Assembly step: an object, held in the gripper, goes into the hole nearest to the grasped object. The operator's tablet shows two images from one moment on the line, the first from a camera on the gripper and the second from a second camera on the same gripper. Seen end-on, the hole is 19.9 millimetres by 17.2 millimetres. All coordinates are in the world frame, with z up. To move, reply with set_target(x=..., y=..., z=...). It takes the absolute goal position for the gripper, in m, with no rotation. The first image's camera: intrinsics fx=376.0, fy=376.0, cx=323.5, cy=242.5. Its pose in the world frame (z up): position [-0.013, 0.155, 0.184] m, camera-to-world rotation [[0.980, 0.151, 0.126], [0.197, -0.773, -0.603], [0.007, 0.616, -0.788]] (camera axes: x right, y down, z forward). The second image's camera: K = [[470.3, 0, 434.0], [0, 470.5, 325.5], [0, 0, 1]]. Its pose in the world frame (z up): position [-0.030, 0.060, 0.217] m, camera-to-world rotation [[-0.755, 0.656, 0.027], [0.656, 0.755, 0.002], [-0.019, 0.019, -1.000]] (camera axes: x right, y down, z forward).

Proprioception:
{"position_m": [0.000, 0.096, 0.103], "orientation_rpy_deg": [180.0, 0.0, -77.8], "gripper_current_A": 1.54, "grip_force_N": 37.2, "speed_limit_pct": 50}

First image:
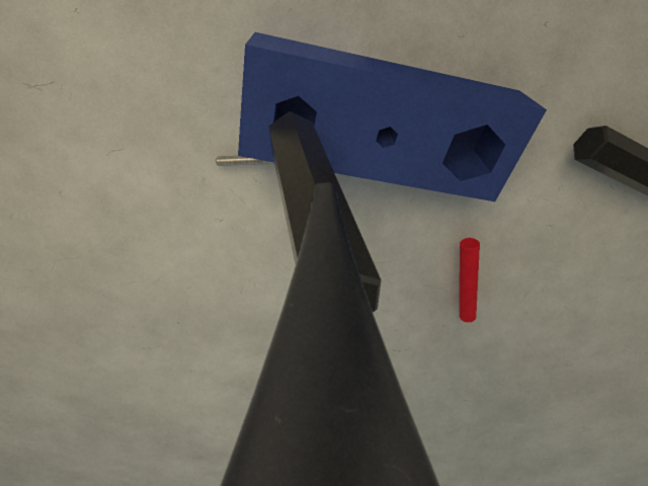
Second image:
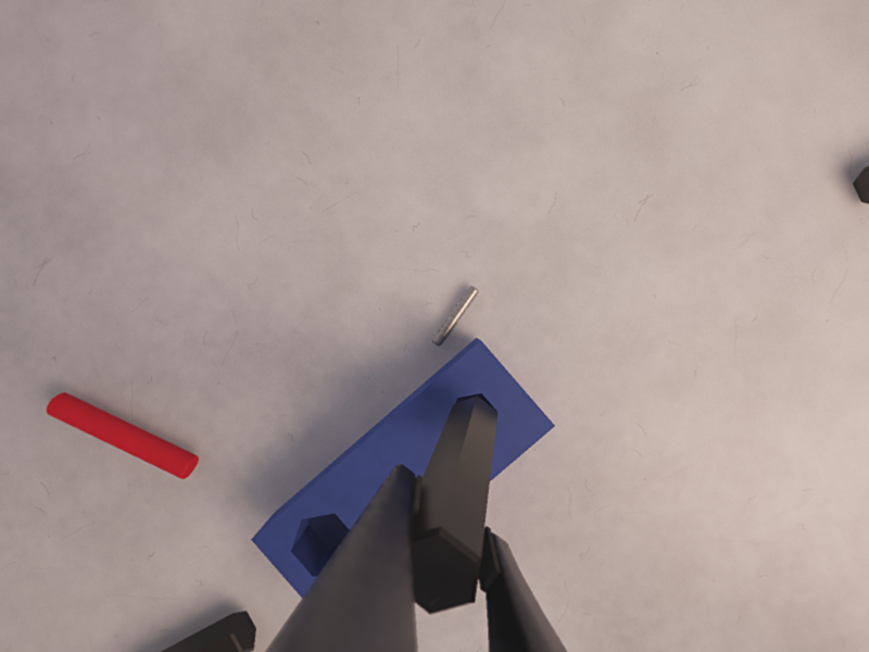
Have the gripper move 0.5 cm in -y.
set_target(x=0.000, y=0.091, z=0.103)
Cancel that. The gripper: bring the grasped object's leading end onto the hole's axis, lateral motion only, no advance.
set_target(x=0.000, y=0.098, z=0.103)
